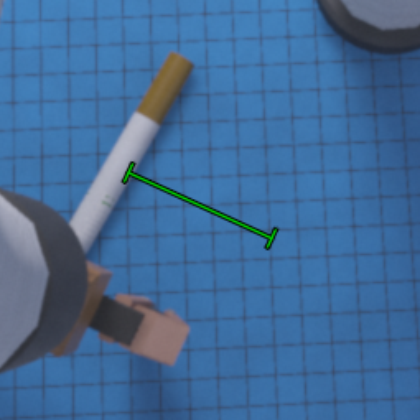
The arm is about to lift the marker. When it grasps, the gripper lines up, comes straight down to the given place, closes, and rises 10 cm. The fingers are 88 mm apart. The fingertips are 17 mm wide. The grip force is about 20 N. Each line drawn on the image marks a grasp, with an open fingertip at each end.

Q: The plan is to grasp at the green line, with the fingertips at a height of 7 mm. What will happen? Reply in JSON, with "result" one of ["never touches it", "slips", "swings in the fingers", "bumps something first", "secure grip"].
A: {"result": "bumps something first"}
